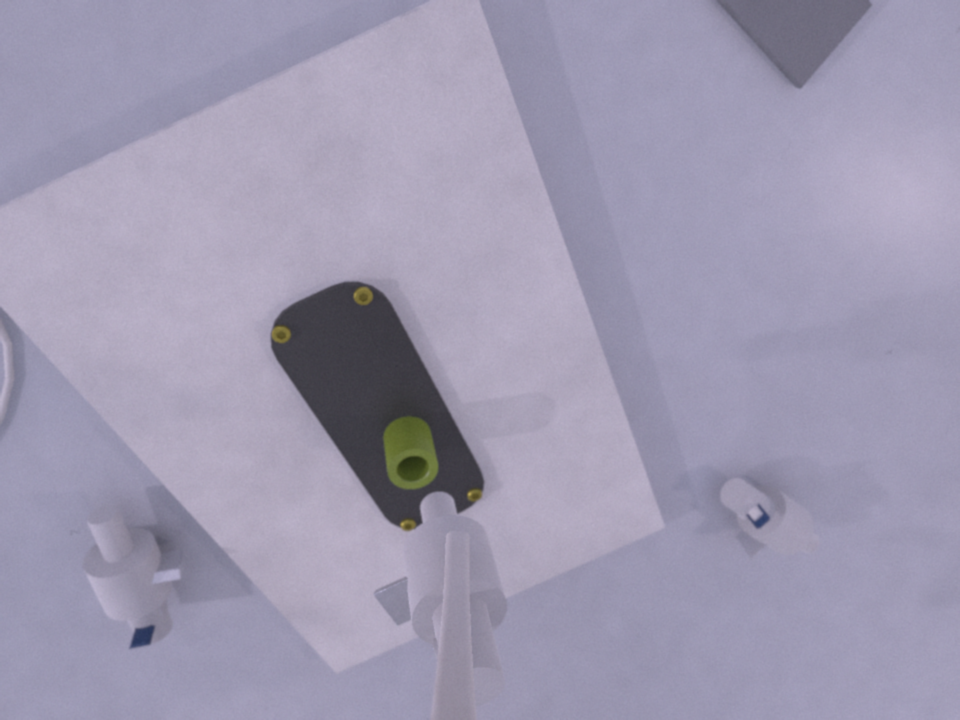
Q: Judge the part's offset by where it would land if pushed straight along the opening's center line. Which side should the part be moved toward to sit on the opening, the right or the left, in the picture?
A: left
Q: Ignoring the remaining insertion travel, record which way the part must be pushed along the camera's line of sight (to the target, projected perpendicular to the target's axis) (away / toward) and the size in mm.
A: Away, 6.3 mm
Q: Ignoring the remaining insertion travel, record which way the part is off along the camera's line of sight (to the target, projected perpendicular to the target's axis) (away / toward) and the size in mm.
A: Toward, 6.3 mm
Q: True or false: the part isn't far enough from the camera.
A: True
